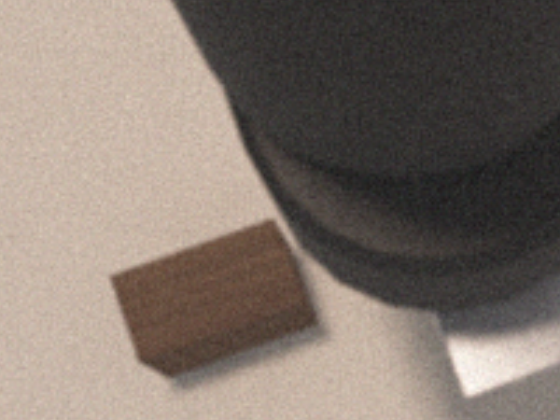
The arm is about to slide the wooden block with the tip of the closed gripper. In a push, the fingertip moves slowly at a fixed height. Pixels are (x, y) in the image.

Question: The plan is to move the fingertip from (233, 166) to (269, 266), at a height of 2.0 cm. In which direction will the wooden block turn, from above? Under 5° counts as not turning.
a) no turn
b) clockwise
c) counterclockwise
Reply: b
